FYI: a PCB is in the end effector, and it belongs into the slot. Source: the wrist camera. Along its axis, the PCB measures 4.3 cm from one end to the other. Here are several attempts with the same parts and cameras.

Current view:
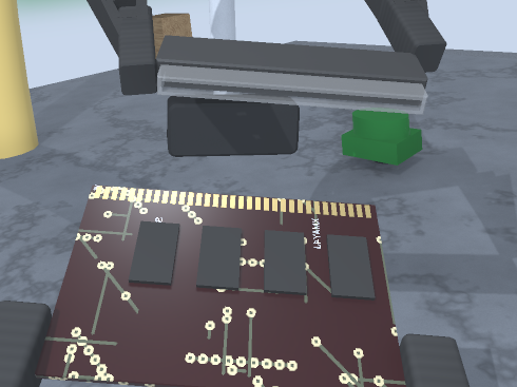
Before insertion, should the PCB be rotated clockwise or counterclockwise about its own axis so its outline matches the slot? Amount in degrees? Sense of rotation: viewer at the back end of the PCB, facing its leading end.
0°
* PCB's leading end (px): [233, 196]
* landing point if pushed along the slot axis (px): [237, 136]
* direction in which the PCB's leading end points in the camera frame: [0.05, -0.64, 0.77]

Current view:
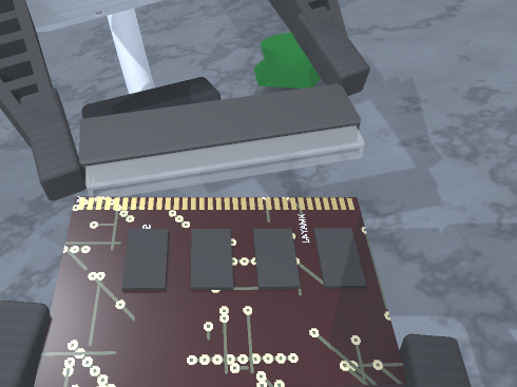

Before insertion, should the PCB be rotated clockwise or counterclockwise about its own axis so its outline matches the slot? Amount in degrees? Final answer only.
4° counterclockwise
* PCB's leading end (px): [218, 198]
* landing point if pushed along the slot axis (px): [212, 171]
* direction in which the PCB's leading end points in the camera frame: [-0.05, -0.62, 0.78]

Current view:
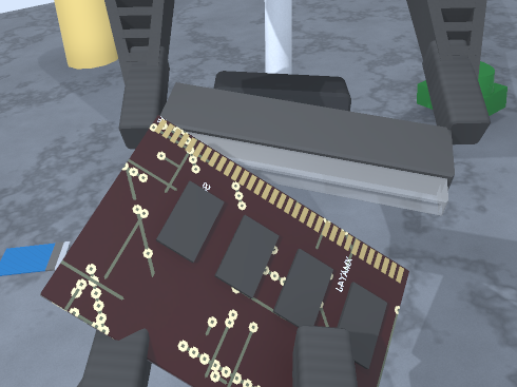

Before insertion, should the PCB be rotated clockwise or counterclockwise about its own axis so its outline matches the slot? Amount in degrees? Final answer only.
24° counterclockwise
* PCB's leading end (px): [283, 194]
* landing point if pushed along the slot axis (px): [289, 165]
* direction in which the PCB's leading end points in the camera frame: [0.42, -0.71, 0.57]

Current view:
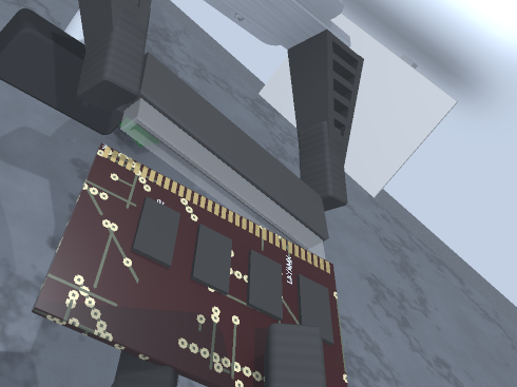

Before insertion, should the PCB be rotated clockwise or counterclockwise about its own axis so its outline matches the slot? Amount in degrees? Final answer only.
15° clockwise
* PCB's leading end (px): [222, 208]
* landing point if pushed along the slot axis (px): [222, 192]
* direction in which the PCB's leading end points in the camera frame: [0.05, -0.52, 0.85]

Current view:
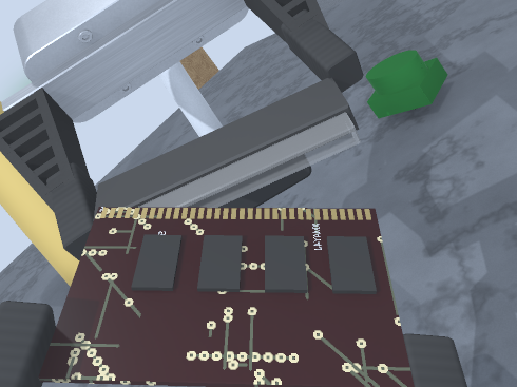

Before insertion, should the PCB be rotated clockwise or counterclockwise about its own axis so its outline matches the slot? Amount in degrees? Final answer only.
22° counterclockwise
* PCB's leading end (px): [234, 209]
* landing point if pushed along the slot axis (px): [231, 192]
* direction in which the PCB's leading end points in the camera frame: [0.05, -0.52, 0.85]
